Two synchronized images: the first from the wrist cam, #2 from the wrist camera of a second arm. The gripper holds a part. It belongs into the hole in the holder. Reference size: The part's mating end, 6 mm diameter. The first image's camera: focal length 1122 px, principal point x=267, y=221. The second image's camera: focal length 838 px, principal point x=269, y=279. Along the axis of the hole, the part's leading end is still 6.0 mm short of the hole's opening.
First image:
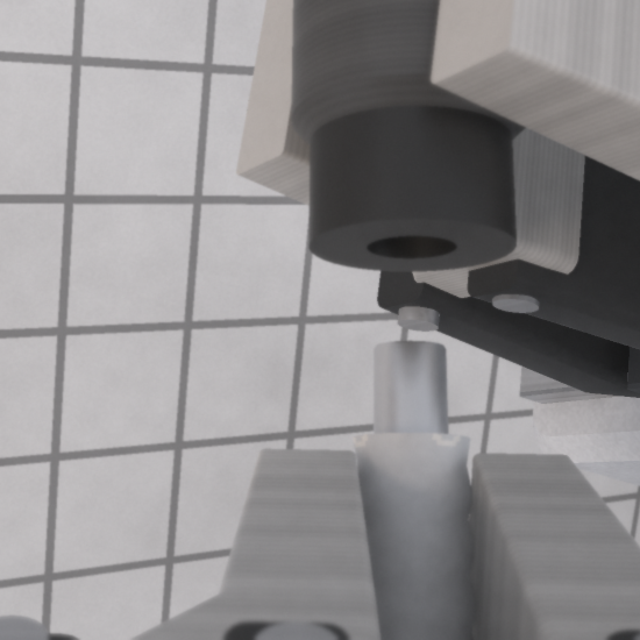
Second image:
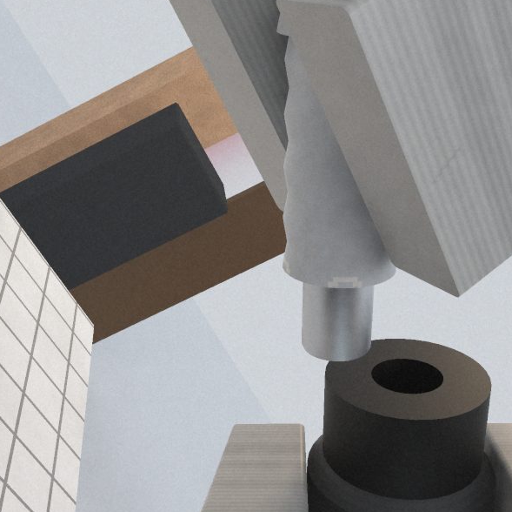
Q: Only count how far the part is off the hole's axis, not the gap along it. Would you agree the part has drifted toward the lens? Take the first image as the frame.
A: No

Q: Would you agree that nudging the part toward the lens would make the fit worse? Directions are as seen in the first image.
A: No

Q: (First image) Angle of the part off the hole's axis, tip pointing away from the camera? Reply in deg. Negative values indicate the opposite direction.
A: 0.0

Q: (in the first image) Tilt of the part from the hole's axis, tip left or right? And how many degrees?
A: 0.1 degrees left
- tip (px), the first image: x=409, y=346
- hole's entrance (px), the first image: x=411, y=247
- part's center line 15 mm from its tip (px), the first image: x=412, y=534
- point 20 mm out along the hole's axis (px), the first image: x=416, y=518
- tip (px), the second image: x=336, y=345
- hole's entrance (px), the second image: x=407, y=375
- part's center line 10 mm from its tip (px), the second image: x=340, y=237
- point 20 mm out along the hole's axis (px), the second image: x=422, y=172
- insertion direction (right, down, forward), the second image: [0.00, 0.92, 0.39]
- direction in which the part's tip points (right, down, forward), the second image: [0.00, 0.92, 0.39]
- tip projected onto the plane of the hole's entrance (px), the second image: x=333, y=405
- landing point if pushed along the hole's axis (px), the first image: x=408, y=275

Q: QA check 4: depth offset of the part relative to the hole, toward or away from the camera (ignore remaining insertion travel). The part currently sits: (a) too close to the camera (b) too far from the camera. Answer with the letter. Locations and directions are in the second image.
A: a

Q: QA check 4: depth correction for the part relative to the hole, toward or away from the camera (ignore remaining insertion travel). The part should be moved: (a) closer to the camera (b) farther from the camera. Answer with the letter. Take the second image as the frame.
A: b
